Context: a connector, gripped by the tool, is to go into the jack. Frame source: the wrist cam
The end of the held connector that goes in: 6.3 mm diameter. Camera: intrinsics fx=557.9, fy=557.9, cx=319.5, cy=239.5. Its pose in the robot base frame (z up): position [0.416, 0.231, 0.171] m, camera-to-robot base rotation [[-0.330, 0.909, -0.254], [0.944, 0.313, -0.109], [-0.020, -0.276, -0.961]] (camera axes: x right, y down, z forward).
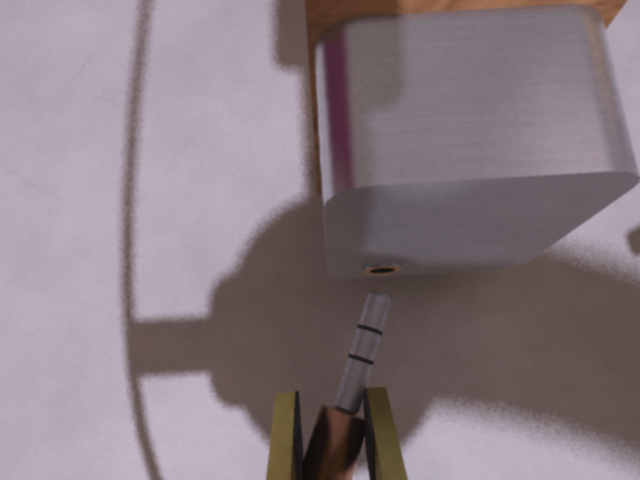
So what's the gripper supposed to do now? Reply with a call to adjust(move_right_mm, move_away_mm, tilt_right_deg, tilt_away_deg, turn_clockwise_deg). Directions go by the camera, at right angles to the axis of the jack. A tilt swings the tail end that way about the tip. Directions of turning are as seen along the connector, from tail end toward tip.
adjust(0.9, 4.0, 22, -1, 0)

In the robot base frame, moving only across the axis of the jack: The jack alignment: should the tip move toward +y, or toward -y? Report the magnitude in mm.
1.2 mm +y

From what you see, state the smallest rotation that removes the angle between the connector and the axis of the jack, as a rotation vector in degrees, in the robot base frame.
[1, -3, 21]

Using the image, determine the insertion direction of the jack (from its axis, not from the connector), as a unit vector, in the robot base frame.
[-0.92, -0.38, 0.00]

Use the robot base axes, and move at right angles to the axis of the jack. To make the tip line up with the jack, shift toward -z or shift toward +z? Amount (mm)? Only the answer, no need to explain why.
3.9 mm -z

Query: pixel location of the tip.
(380, 293)

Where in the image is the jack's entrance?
(382, 270)

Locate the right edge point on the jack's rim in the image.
(395, 269)

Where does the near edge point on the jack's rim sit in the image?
(382, 267)

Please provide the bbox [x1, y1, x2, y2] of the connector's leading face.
[372, 290, 389, 296]

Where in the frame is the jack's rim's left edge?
(369, 271)

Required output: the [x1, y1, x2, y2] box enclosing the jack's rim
[369, 267, 395, 273]

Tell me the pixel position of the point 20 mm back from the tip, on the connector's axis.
(357, 371)

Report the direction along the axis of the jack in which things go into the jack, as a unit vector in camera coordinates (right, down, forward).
[-0.06, -0.96, 0.28]

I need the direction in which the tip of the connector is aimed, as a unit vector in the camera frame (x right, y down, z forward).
[0.31, -0.93, 0.21]

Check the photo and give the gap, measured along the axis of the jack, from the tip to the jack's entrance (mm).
6.8

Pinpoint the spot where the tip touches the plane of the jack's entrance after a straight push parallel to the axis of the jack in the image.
(378, 267)
